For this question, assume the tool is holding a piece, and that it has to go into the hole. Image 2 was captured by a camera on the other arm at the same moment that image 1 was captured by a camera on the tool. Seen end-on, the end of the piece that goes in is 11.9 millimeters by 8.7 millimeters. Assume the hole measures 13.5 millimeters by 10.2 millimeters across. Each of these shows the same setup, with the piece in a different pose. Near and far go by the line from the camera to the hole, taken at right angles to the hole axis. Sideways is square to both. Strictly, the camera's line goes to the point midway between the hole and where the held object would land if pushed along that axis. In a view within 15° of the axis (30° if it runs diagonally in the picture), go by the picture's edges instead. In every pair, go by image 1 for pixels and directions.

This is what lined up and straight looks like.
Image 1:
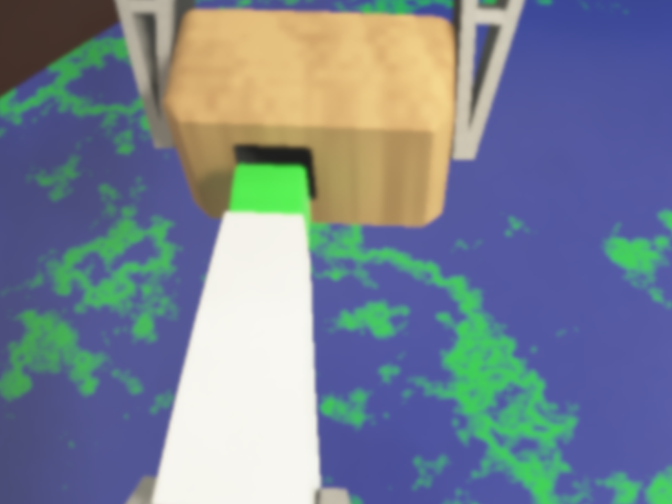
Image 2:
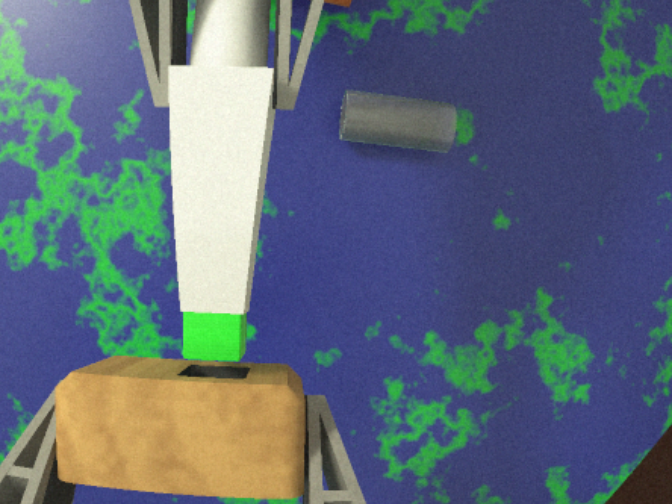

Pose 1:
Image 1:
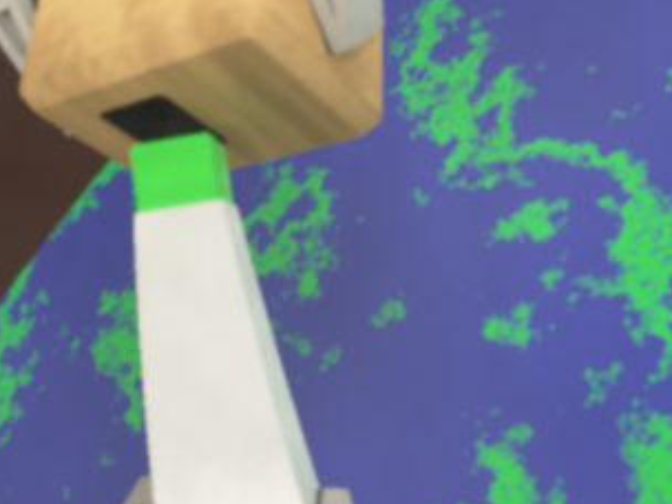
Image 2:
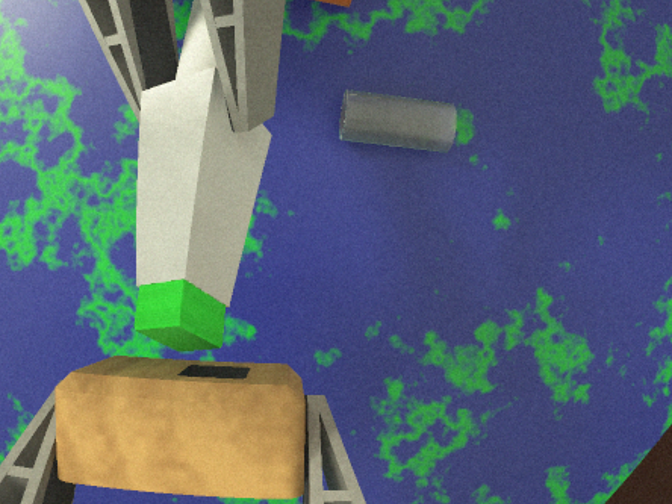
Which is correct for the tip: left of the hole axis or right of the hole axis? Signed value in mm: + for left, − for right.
-2.0

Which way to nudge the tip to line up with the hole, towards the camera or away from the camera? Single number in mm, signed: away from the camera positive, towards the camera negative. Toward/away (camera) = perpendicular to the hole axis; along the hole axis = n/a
+5.9

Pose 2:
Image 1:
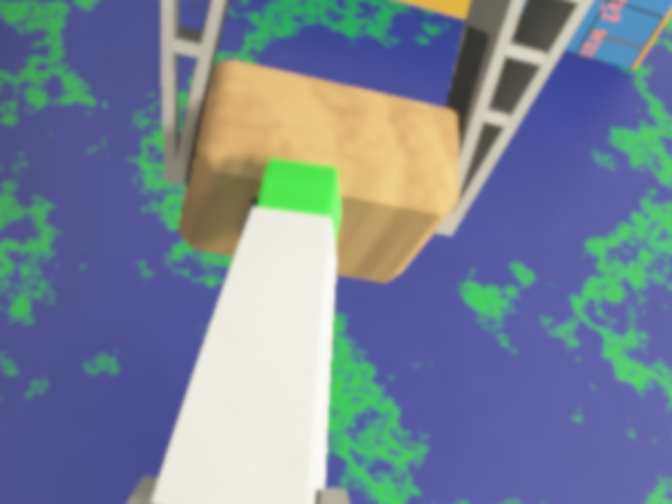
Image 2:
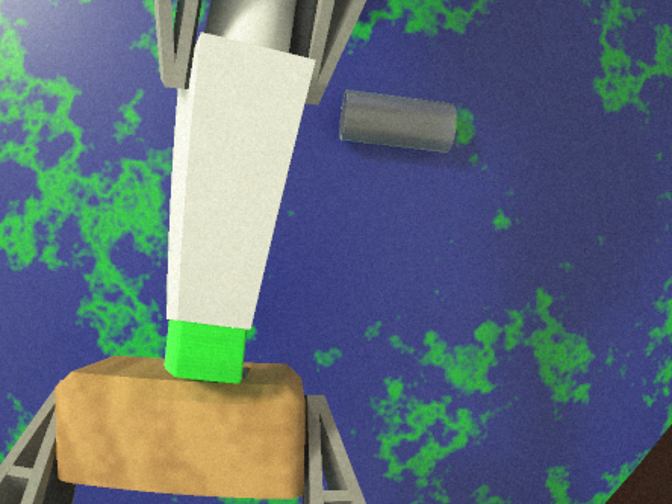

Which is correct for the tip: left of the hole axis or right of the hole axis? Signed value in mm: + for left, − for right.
-2.9

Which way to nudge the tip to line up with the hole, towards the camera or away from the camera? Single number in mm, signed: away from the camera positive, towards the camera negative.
+14.1
